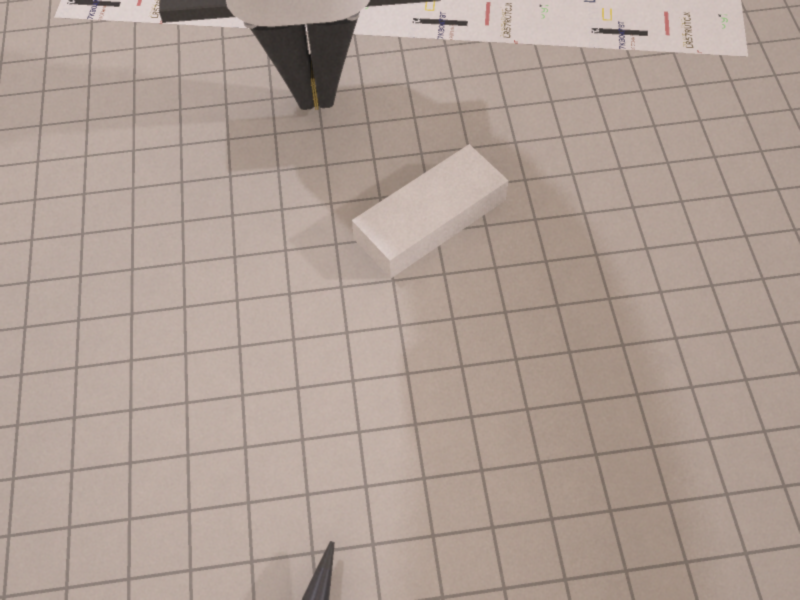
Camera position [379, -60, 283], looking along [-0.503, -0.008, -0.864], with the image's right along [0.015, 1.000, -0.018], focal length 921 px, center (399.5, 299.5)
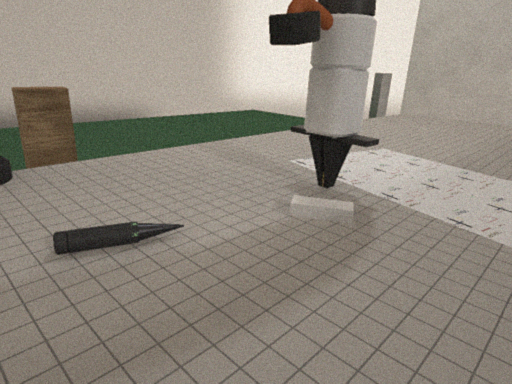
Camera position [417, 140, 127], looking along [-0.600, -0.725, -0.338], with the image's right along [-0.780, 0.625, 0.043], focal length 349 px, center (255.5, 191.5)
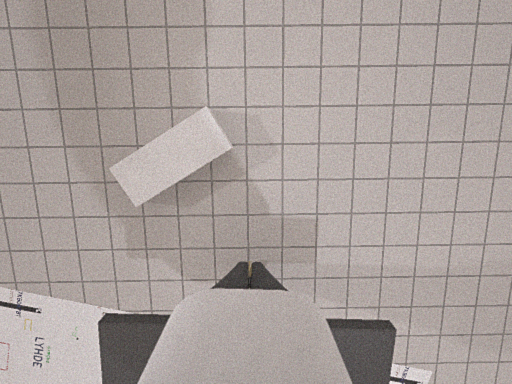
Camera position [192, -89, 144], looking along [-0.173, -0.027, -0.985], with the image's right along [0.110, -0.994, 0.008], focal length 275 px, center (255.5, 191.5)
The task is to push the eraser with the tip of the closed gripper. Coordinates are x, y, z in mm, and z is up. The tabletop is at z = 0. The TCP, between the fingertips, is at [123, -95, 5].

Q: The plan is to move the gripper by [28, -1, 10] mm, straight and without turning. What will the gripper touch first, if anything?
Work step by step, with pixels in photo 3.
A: Path of the gripper's tip: [249, 272] to [257, 228]
Height above the table: 5 mm to 15 mm
Nothing is in the way.
Answer: Nothing
